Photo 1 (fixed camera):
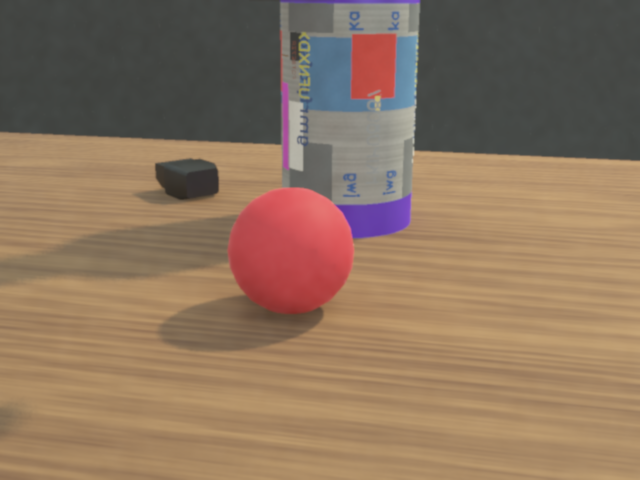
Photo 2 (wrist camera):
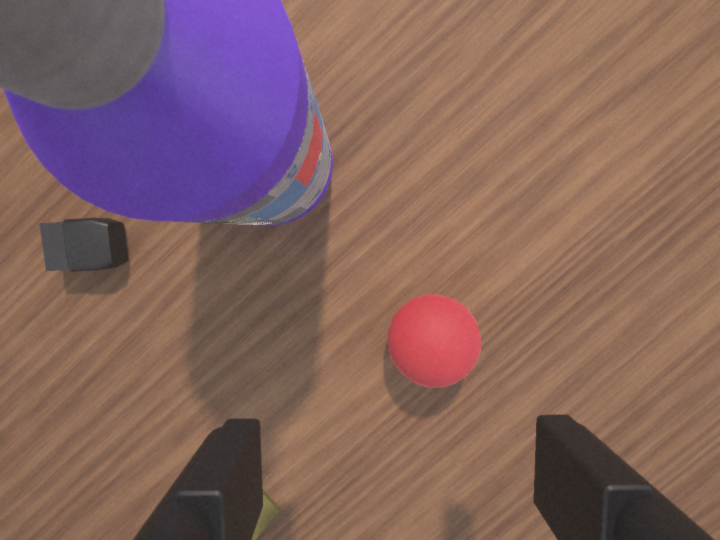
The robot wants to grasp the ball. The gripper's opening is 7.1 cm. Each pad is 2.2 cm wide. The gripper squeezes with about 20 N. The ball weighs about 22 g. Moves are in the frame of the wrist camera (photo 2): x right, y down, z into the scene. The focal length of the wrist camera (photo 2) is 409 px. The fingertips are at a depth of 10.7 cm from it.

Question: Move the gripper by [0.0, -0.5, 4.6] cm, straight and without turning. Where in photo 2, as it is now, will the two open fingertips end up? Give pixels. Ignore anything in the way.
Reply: [291, 392] and [480, 389]

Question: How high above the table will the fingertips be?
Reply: 5.3 cm

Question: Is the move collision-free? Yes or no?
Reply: Yes

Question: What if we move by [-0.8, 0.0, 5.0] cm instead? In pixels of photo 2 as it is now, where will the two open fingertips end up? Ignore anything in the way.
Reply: [272, 401] and [457, 398]

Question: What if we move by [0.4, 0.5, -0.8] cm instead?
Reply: [269, 499] and [562, 495]
